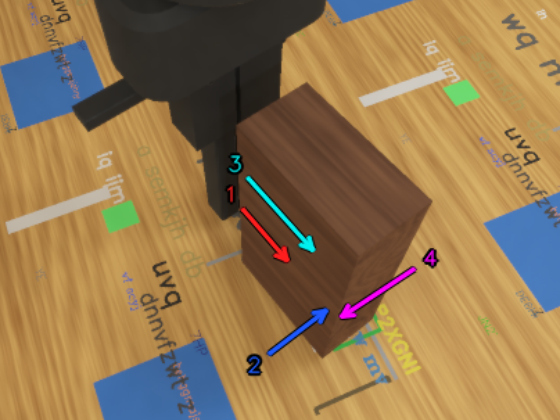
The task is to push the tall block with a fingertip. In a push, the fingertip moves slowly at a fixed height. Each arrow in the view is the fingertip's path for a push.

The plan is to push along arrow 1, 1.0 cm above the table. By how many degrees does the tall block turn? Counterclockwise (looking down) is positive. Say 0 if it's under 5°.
0
